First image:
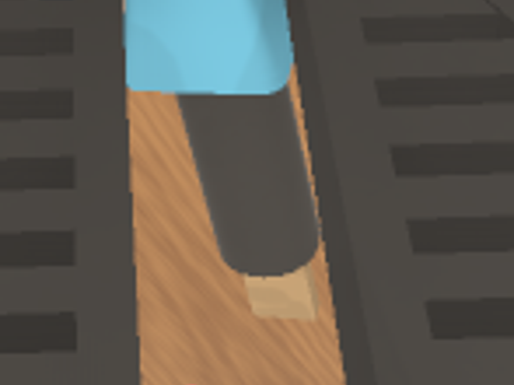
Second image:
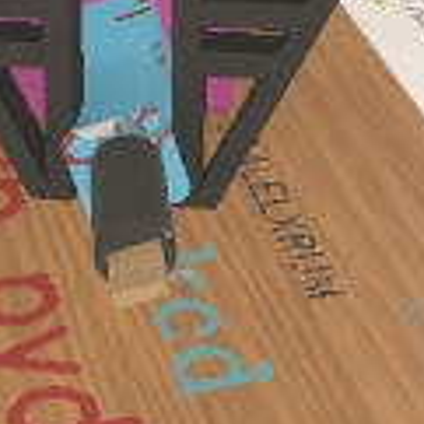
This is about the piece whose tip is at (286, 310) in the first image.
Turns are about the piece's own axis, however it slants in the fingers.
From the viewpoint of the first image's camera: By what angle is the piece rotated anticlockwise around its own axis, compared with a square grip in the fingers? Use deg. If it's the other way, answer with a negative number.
-18
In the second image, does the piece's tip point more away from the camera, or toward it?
Toward
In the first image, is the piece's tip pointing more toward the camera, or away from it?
Away
